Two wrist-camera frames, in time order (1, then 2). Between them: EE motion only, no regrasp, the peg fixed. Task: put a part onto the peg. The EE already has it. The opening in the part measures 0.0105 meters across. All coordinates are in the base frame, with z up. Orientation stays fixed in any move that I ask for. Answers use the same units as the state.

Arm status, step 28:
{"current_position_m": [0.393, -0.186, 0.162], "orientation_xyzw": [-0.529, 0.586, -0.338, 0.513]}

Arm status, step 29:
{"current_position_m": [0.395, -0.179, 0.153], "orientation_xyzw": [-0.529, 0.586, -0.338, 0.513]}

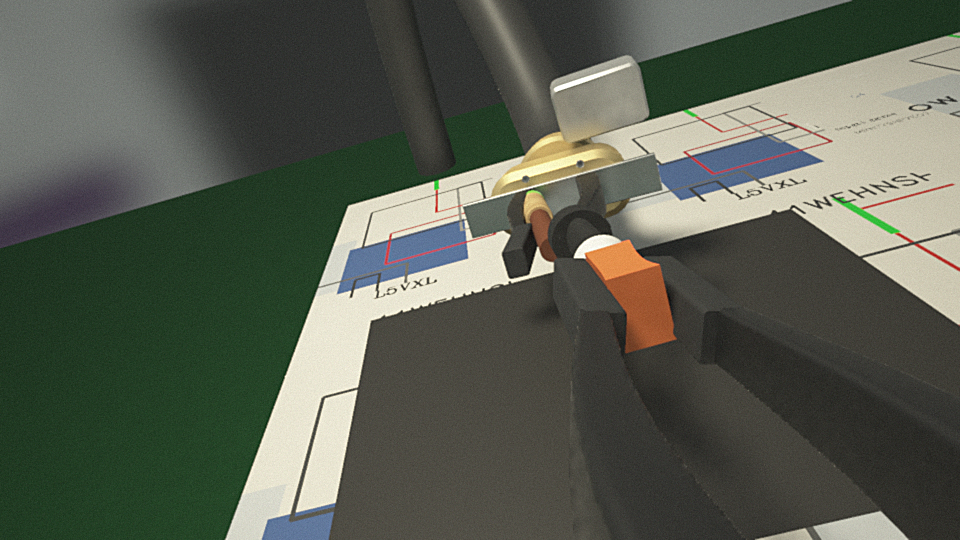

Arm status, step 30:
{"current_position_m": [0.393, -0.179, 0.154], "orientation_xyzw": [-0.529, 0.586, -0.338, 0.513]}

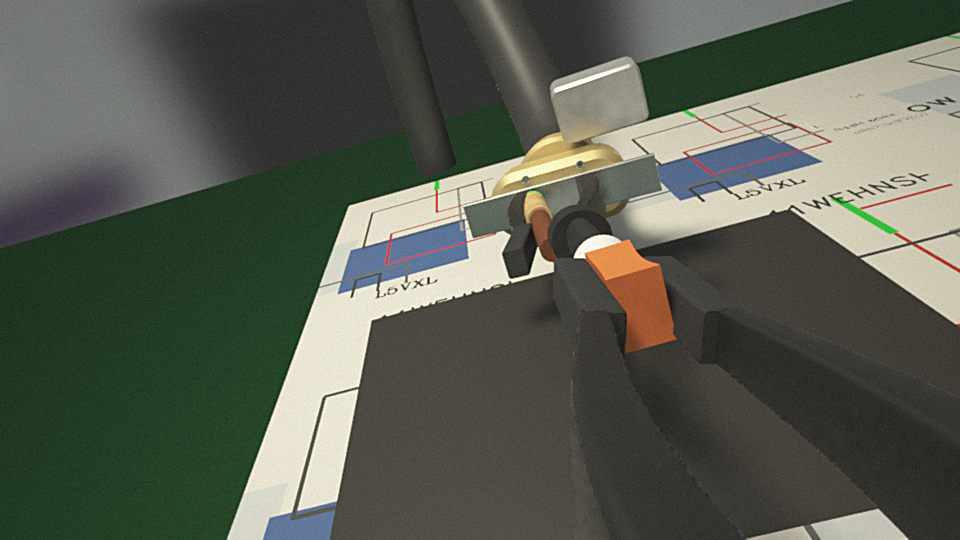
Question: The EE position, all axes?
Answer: [0.393, -0.179, 0.154]
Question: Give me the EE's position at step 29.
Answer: [0.395, -0.179, 0.153]
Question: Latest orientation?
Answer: [-0.529, 0.586, -0.338, 0.513]
